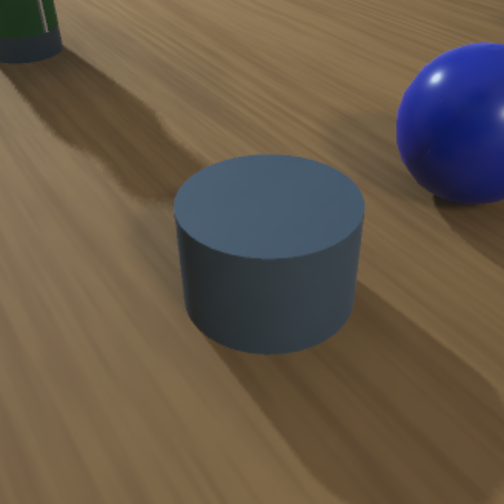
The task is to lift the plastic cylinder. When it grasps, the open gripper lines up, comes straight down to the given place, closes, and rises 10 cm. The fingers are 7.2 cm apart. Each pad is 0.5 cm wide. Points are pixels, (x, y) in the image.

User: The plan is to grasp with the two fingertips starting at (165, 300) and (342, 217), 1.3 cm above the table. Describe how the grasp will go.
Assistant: It's held firmly, and lifts cleanly.
